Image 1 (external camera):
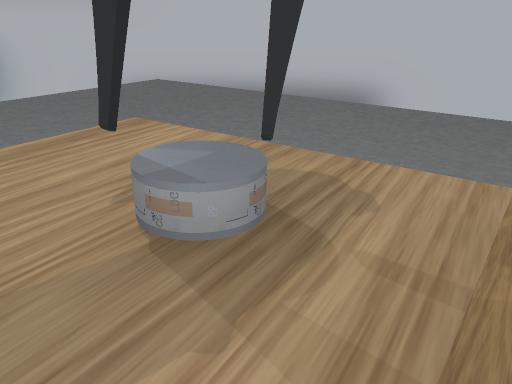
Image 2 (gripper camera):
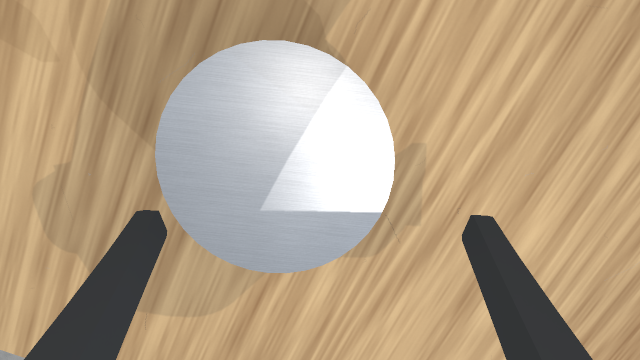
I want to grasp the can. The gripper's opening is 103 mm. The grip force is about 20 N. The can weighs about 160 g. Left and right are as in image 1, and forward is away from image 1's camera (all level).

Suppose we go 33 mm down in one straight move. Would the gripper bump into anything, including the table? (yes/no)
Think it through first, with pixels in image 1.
Path of the gripper's tip: (185, 134) to (187, 181)
Height above the table: 46 mm to 12 mm
After 10 mm, a finger hits the can at (262, 154).
Answer: yes
